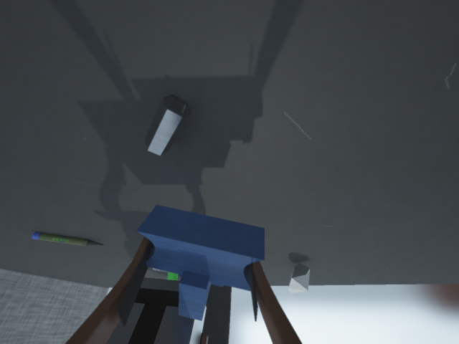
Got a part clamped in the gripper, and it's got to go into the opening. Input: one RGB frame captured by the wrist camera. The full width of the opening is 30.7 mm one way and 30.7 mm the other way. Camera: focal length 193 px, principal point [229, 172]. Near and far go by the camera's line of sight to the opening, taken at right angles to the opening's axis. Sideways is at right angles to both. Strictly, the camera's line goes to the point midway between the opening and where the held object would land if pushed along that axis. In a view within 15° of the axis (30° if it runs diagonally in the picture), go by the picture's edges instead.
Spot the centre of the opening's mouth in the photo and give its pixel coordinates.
[151, 316]

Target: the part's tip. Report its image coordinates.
[198, 291]

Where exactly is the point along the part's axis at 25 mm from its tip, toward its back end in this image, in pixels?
[200, 267]

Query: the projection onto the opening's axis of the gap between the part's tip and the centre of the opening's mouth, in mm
4

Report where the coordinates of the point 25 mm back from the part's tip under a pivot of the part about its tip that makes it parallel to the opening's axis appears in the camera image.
[193, 266]

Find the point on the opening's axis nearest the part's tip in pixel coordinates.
[149, 313]

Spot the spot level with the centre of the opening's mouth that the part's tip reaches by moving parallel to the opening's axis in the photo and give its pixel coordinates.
[198, 295]

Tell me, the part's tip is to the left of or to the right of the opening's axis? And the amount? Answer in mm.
28 mm right

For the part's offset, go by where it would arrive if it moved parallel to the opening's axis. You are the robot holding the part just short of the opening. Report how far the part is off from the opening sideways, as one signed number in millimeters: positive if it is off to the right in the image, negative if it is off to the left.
+28 mm

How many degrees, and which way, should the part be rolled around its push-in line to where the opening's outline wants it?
4° counterclockwise.

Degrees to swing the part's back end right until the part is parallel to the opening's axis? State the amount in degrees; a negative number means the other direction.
-8

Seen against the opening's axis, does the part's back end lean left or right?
Right

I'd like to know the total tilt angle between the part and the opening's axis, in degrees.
9
